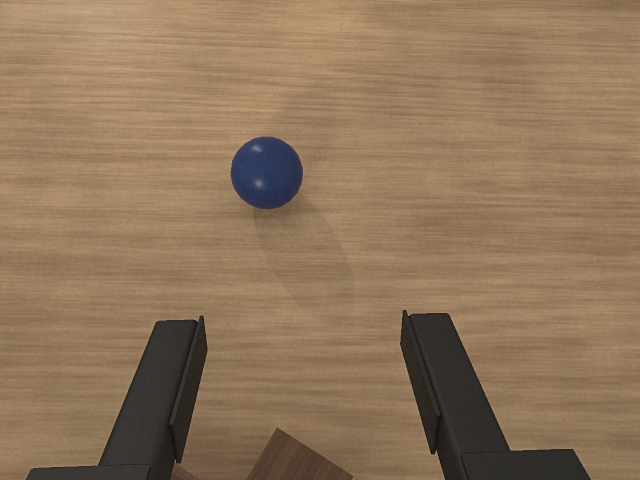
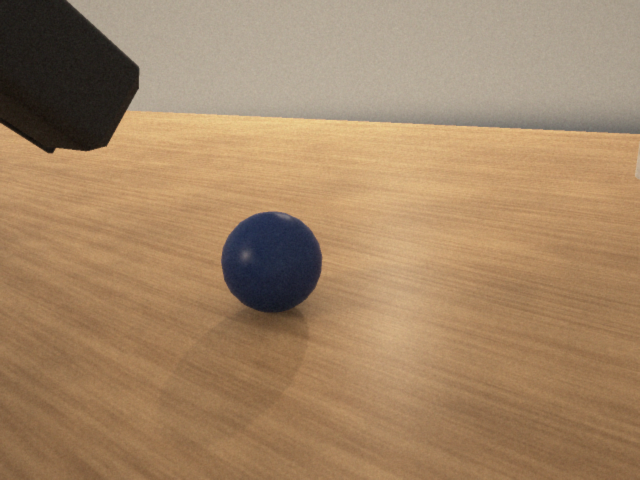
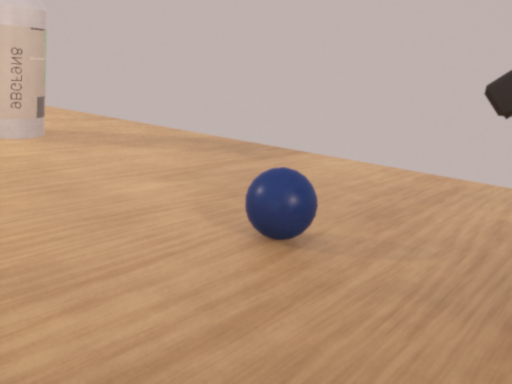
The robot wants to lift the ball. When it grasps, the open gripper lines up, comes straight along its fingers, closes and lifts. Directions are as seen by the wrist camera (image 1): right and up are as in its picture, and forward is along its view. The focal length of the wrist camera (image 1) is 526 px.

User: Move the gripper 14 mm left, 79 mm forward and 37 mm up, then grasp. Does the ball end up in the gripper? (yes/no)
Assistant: no

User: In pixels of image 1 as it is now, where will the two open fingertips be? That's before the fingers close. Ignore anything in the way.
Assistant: (214, 215) and (341, 212)

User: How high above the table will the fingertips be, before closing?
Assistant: 9 mm

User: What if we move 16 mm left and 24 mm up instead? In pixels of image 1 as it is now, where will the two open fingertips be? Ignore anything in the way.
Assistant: (150, 245) and (346, 240)

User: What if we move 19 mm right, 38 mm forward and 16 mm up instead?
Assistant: (283, 268) and (438, 265)
